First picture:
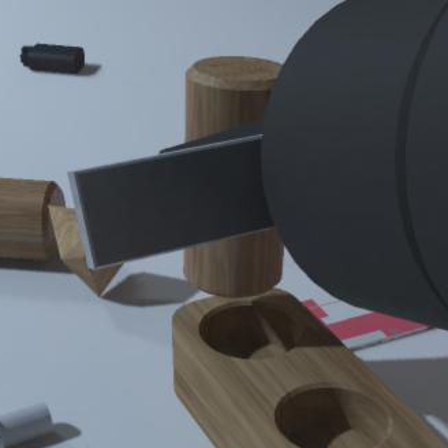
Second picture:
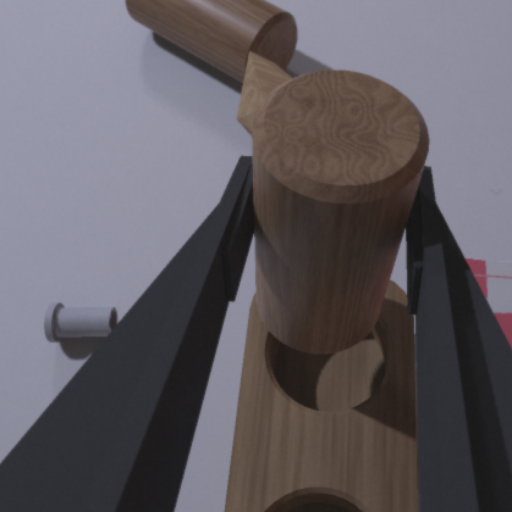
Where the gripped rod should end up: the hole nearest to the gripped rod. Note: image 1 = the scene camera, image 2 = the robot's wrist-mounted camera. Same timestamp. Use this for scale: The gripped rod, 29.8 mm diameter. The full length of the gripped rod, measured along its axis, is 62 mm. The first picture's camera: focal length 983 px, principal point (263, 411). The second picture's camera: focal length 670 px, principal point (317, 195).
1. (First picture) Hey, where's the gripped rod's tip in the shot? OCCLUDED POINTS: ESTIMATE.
(232, 278)
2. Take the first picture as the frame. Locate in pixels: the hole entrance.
(251, 328)
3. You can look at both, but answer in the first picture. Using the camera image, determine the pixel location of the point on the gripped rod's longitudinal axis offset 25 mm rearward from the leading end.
(235, 199)
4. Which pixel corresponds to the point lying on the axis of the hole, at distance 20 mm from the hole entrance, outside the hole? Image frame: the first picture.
(253, 271)
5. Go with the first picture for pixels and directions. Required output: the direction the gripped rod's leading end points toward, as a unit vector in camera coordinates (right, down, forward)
[-0.05, 0.84, 0.54]
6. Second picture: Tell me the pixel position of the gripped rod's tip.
(318, 298)
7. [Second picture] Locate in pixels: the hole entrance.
(329, 349)
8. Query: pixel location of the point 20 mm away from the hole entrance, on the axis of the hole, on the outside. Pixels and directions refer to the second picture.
(329, 319)
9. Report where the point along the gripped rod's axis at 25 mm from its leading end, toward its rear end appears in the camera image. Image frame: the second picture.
(326, 242)
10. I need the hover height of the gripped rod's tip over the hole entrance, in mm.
14
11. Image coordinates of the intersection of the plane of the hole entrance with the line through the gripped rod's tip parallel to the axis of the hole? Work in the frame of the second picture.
(319, 321)
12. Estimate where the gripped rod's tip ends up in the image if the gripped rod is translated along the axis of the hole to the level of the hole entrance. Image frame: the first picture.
(232, 319)
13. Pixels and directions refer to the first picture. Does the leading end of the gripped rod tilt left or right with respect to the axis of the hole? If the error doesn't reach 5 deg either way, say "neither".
neither
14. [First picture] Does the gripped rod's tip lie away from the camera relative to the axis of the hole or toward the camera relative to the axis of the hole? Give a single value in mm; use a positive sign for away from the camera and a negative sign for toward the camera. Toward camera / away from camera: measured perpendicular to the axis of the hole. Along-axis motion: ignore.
+5
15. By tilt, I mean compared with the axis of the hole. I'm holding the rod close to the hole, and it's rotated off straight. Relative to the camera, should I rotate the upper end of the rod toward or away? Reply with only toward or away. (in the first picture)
toward
